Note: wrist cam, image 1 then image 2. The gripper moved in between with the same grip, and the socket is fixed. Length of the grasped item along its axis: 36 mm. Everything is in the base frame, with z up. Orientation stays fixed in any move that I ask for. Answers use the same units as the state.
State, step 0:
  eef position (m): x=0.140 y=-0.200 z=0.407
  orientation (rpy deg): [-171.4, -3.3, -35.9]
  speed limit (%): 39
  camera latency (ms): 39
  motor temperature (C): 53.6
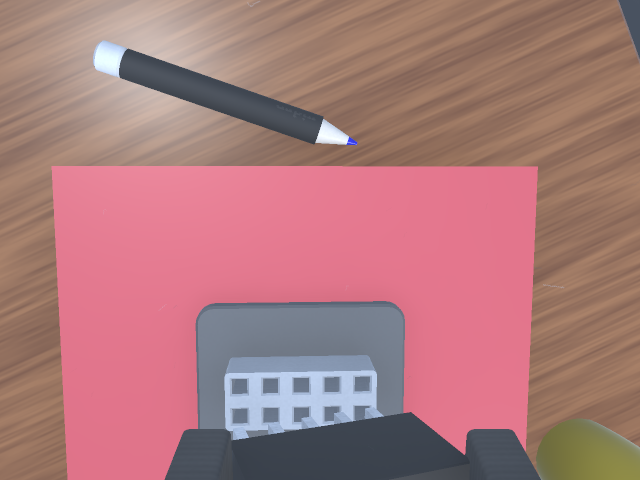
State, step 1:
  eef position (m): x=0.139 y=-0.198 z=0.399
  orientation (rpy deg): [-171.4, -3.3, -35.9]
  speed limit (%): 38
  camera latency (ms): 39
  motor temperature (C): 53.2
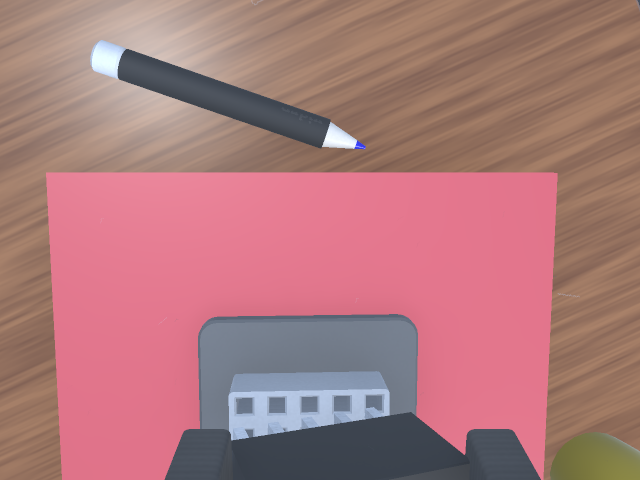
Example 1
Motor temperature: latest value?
53.2 C
